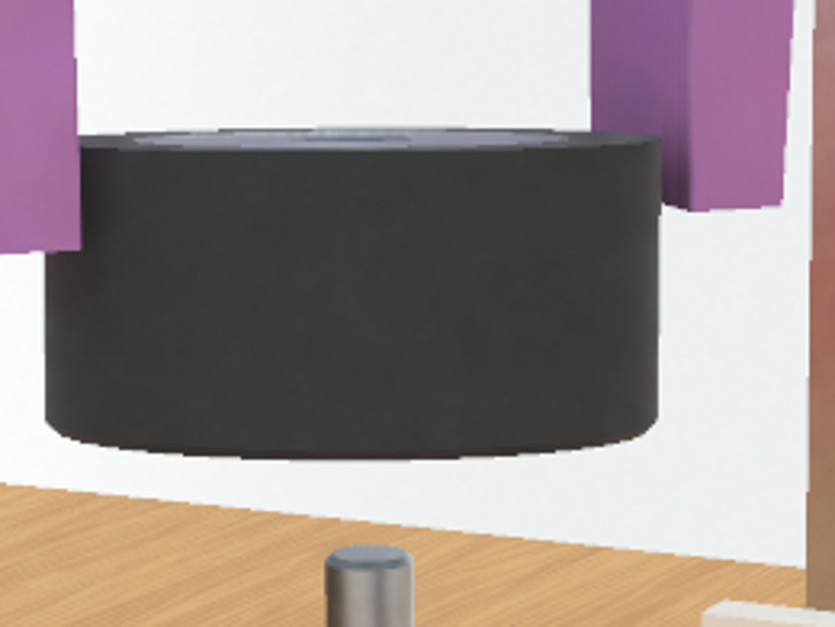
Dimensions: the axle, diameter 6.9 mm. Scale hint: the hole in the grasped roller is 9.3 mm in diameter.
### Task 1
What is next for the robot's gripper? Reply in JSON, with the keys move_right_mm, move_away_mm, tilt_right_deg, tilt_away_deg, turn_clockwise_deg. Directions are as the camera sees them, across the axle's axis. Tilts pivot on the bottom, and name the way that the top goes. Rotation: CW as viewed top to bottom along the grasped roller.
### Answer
{"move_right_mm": 1.4, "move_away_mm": 1.0, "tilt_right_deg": -1, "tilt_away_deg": -5, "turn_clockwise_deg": 0}
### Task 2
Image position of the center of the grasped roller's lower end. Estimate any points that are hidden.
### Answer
(349, 428)
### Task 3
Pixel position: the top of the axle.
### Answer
(369, 553)
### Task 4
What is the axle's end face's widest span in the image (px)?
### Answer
74 px
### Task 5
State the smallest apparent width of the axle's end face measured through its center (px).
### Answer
16 px
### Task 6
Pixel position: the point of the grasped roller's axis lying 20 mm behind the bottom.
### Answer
(350, 163)
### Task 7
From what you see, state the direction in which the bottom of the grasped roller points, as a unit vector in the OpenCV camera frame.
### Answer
[0.01, 0.99, 0.14]
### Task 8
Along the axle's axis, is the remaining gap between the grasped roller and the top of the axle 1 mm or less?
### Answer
No
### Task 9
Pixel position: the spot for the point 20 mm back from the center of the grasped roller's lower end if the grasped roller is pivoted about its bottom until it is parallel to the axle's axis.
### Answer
(346, 165)
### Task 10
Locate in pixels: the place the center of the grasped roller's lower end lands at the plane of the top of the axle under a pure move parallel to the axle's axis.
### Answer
(350, 556)
